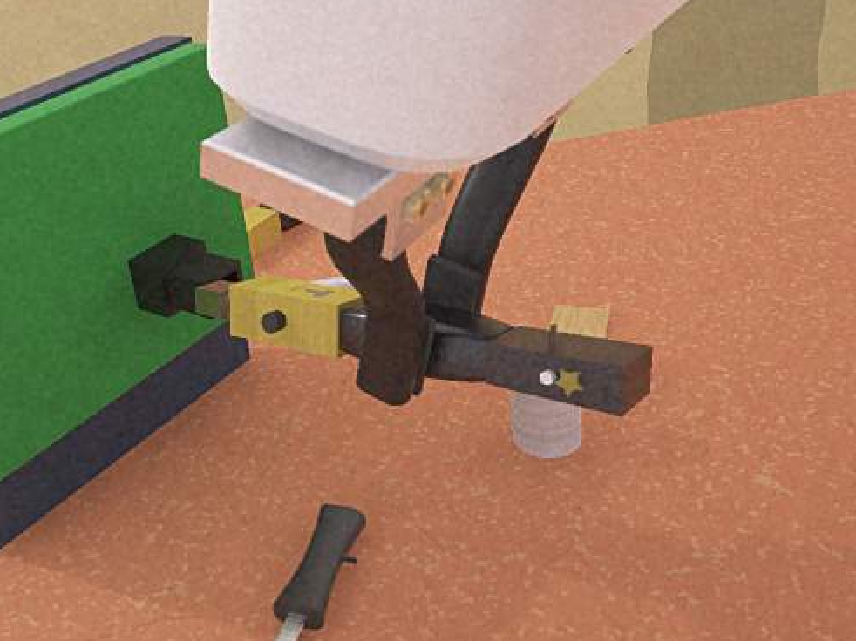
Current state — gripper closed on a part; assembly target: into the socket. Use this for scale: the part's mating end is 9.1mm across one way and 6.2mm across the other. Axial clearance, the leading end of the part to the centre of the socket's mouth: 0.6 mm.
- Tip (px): (207,296)
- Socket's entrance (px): (226,289)
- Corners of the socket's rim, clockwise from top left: (211,286), (236,269), (240,292), (215,310)
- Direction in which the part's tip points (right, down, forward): [-0.77, -0.10, 0.63]
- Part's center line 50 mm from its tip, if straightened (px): (383,345)
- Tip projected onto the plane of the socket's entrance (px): (205,295)

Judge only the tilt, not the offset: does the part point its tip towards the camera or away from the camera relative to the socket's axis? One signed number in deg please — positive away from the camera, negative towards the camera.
-1.0

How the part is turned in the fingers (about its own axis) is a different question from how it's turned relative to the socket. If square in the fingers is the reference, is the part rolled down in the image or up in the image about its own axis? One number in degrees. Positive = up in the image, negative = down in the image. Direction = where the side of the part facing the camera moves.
16.0

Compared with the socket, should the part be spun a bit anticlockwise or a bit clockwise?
anticlockwise

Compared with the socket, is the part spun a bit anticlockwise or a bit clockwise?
clockwise

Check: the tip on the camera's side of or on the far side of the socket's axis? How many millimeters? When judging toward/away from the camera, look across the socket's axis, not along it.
Camera's side, 6.7 mm

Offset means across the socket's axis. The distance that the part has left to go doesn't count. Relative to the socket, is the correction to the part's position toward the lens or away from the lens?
Away from the lens

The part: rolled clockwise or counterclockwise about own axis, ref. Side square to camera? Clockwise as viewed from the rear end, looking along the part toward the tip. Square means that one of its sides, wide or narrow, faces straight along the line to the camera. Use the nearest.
Counterclockwise

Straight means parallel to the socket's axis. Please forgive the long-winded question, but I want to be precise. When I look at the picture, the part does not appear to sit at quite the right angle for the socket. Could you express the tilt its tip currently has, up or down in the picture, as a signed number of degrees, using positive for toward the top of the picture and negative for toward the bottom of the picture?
-3.5°

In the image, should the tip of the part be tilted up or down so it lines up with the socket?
up
